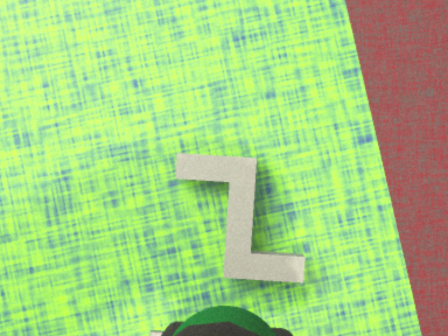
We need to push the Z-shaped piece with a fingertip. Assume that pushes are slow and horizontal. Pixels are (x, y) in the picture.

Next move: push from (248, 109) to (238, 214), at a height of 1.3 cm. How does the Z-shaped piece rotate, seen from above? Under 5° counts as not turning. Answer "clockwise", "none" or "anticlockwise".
none
